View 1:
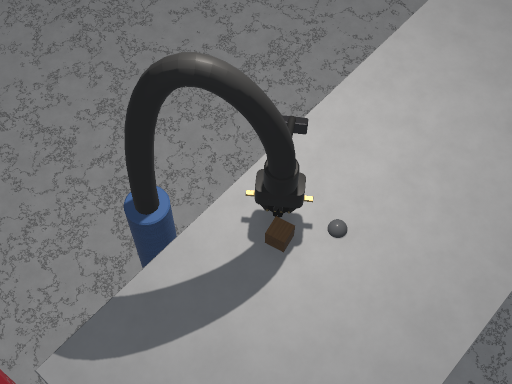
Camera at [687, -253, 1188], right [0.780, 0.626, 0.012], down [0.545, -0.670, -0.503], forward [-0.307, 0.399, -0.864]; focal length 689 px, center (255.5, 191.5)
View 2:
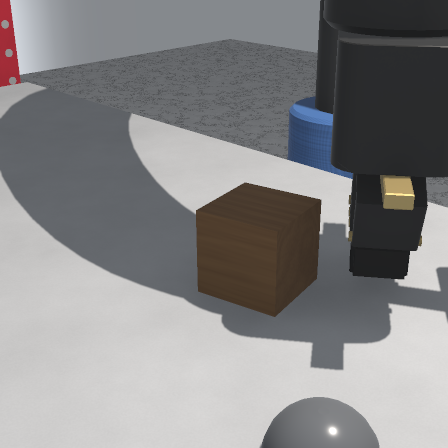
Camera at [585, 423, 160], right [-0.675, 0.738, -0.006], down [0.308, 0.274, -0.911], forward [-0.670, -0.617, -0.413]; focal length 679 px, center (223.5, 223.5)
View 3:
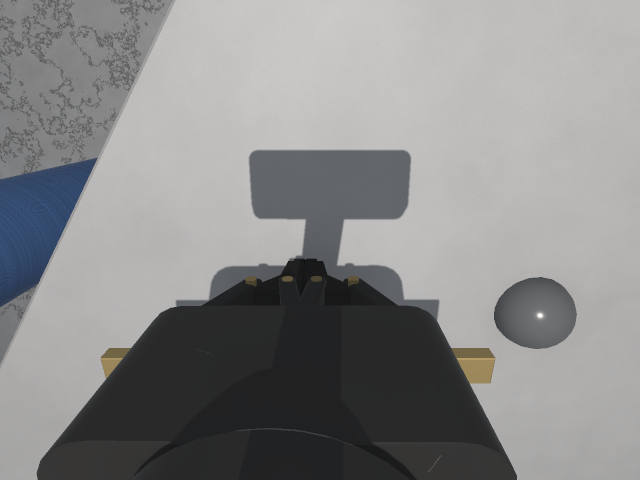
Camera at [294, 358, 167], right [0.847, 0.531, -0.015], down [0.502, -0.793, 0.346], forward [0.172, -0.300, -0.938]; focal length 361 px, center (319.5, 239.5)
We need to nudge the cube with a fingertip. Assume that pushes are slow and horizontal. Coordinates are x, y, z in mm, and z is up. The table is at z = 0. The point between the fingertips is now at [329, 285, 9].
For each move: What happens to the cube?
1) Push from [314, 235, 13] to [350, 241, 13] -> It slides along with almost no turn.
